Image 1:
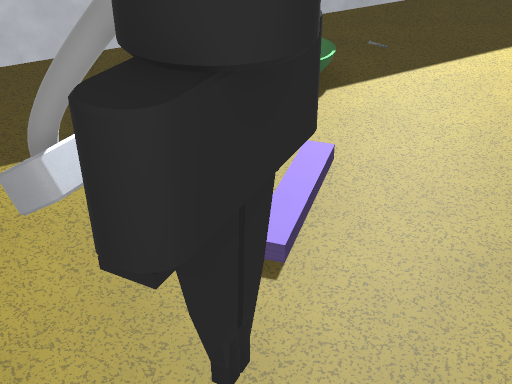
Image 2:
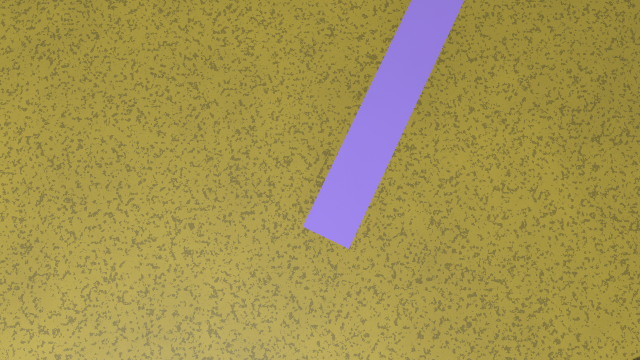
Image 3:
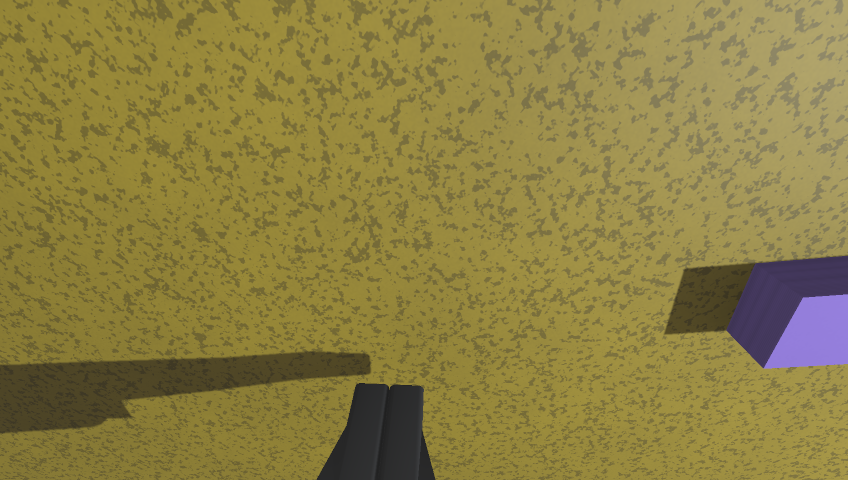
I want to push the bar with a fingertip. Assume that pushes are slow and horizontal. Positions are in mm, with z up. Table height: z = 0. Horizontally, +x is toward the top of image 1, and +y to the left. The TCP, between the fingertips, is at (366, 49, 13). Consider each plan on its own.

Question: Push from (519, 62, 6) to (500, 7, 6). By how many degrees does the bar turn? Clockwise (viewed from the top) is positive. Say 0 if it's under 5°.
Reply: -23

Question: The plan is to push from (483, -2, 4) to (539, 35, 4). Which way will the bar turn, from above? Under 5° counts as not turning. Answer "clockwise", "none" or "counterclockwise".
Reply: clockwise

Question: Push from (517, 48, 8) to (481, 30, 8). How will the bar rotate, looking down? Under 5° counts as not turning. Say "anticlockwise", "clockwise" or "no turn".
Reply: anticlockwise

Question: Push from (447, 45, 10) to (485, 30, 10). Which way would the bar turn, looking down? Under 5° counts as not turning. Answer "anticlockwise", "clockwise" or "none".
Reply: none

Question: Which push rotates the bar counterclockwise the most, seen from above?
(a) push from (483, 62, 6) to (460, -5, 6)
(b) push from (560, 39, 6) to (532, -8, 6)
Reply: (a)

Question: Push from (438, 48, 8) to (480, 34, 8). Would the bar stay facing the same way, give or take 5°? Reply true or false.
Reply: true

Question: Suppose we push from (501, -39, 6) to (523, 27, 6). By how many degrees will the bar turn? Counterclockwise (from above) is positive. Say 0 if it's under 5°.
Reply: -23

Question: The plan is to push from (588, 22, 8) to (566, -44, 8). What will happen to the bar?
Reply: It slides, and turns clockwise by about 40° (seen from above).

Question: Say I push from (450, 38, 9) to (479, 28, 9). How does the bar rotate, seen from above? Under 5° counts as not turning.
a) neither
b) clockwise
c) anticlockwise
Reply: a

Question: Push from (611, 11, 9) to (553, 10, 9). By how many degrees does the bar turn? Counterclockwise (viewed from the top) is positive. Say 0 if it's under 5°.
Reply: -9

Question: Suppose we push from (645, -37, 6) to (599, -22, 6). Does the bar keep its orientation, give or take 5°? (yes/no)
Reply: yes
